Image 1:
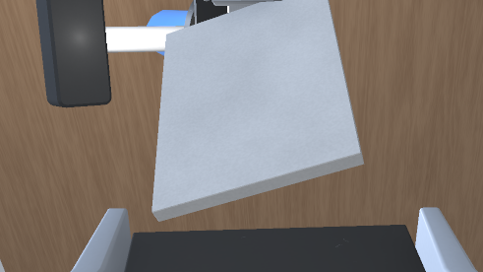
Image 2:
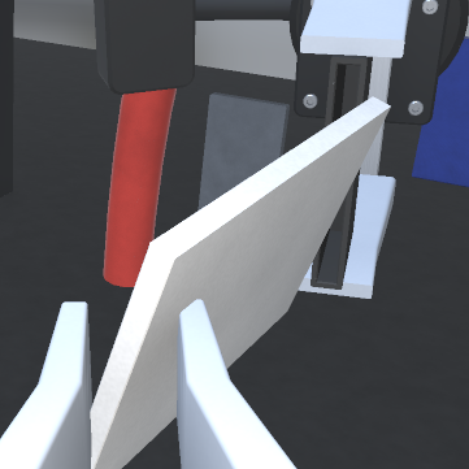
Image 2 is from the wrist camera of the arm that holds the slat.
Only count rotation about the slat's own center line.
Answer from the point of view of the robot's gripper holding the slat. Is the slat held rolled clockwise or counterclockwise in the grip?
clockwise
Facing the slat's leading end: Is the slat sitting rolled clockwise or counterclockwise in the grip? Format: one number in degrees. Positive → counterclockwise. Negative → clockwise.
19.9
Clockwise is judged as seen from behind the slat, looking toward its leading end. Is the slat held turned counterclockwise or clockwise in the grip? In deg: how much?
19.9 degrees clockwise
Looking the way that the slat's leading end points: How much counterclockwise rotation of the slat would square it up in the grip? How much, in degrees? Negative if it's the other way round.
19.9
